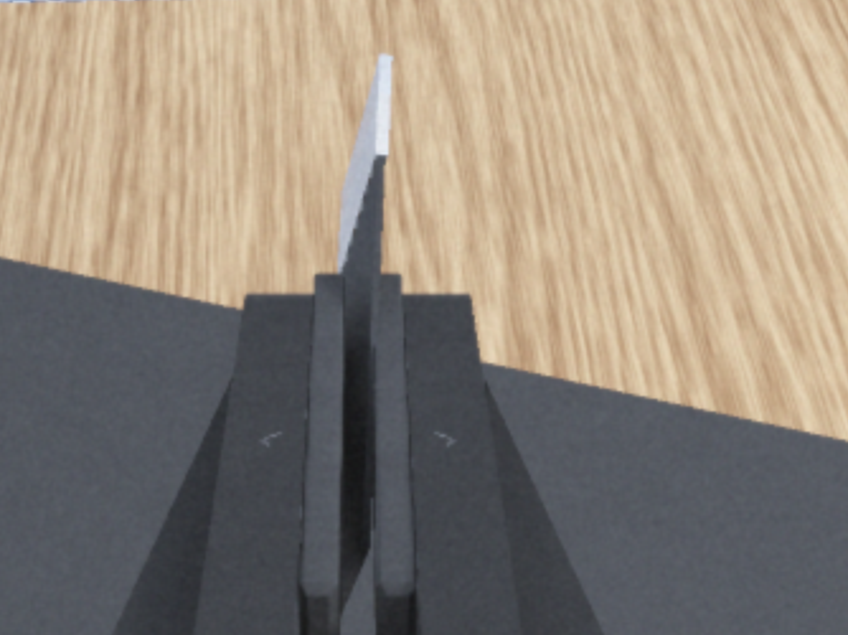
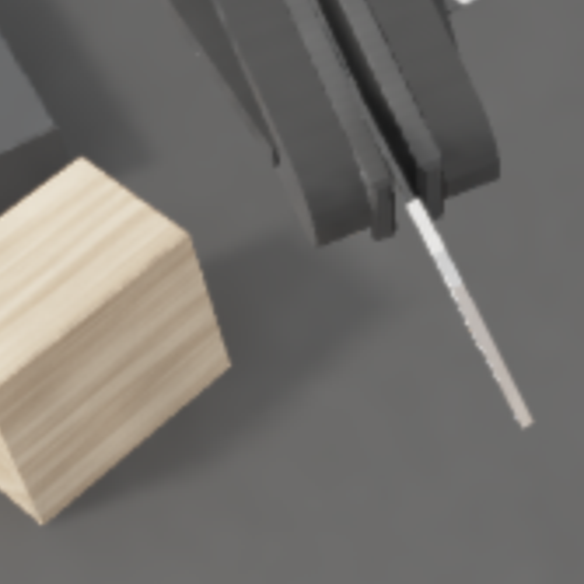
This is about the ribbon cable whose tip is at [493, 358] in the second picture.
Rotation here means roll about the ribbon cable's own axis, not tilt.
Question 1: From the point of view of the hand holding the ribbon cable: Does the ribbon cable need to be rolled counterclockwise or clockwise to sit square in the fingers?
Counterclockwise
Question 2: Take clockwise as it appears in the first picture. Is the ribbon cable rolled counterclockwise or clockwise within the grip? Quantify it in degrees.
11° clockwise
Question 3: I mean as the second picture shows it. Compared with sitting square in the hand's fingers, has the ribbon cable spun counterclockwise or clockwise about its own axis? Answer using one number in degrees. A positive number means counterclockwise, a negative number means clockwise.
11
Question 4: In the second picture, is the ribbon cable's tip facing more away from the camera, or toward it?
Toward
